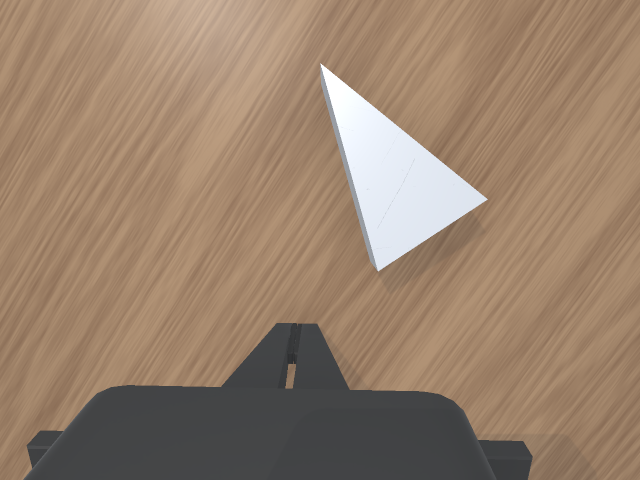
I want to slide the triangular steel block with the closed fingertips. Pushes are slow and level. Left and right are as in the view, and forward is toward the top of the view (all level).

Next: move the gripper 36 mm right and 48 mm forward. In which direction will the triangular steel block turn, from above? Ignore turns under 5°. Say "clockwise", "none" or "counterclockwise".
counterclockwise
